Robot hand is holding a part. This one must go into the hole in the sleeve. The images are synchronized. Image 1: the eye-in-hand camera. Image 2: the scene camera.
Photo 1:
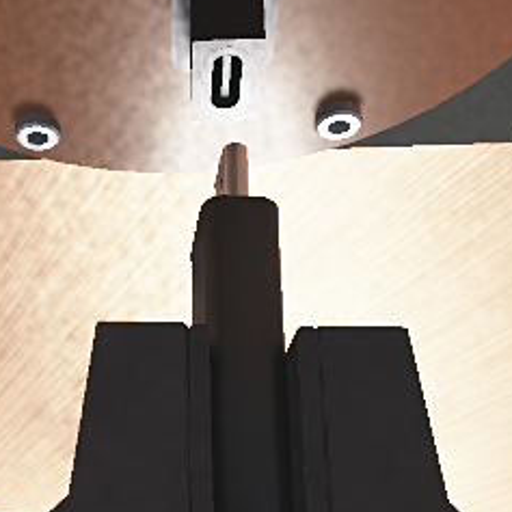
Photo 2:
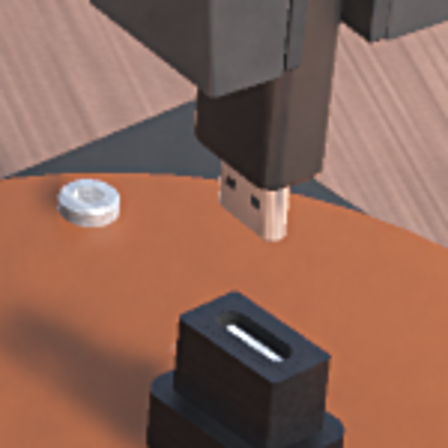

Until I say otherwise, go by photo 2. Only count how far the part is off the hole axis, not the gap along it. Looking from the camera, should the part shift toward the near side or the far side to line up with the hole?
Near side
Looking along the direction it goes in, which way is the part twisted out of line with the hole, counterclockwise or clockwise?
It's twisted 5° clockwise out of line.
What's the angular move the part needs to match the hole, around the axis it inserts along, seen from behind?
5 degrees counterclockwise
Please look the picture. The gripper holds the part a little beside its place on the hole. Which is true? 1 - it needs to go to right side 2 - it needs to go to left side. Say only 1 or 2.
1
